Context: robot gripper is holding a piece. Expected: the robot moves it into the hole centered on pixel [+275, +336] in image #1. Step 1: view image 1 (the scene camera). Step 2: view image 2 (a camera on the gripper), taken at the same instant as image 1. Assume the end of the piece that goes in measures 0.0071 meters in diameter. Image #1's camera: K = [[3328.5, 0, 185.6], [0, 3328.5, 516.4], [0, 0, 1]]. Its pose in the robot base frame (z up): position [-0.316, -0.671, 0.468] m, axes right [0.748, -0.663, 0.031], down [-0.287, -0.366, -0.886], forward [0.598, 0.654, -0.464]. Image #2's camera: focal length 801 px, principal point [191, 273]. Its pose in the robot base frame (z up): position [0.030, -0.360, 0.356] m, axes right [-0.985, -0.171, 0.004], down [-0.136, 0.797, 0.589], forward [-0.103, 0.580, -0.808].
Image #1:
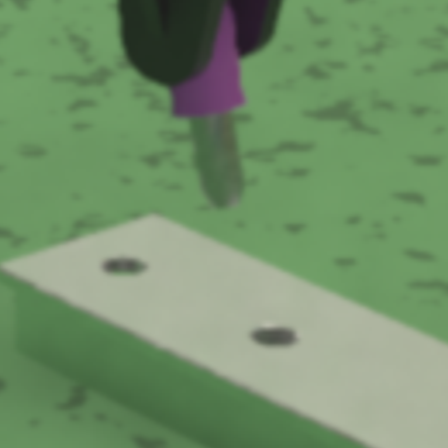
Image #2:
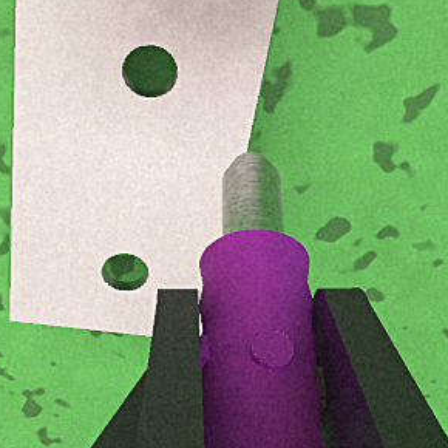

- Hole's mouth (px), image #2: [150, 72]
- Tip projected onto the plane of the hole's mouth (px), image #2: [239, 78]
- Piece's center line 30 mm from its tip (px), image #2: [258, 380]
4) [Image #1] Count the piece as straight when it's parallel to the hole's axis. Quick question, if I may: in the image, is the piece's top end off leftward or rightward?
It is off 12° leftward.
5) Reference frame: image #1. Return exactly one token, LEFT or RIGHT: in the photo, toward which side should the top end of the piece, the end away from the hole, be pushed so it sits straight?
RIGHT
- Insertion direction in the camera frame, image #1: [-0.03, 0.89, 0.46]
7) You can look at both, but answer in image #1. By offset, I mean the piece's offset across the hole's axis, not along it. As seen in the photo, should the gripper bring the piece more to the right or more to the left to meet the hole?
It should bring it more to the right.
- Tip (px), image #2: [250, 164]
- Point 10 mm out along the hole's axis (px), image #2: [147, 100]
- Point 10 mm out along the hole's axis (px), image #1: [277, 280]
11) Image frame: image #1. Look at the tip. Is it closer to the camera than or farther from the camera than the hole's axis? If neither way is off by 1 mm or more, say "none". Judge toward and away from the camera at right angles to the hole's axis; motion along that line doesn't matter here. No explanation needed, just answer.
Closer
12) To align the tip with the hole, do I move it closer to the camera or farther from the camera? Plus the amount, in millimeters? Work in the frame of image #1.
Farther, 10.0 mm
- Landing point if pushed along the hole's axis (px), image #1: [220, 359]
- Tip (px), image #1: [226, 205]
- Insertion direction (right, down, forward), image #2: [0.00, -0.59, 0.81]
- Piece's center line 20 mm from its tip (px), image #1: [204, 80]
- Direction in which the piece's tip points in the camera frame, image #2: [0.02, -0.79, 0.61]
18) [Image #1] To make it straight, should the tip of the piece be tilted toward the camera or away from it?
The tip should be tilted 11° away from the camera.
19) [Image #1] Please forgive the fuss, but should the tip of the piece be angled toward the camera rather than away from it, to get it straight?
No
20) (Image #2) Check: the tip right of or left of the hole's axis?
Right
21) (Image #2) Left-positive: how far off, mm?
-13.2 mm
